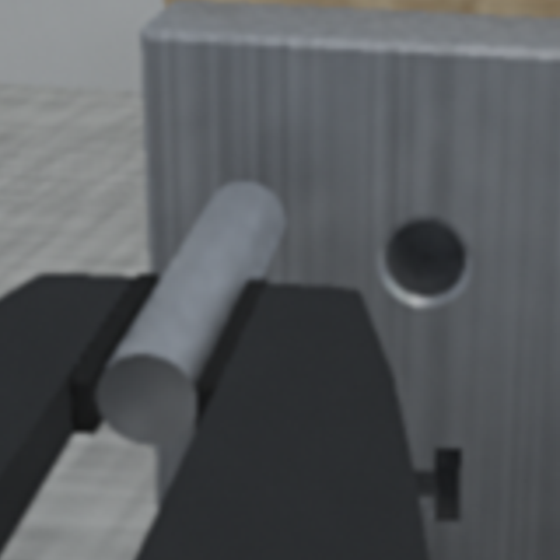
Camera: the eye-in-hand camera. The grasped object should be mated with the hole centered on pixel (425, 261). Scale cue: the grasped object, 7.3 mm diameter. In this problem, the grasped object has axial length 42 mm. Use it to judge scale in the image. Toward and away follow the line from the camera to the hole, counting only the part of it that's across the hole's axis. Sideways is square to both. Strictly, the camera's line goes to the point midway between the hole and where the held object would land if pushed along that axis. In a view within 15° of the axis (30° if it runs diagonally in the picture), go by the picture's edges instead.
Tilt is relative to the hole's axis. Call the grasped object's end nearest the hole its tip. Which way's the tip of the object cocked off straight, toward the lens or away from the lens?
Toward
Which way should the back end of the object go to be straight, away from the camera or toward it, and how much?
Toward the camera, 2 degrees.
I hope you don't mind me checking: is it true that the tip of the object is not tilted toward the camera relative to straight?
No
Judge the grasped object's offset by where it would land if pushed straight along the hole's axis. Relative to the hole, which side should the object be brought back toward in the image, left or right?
Right
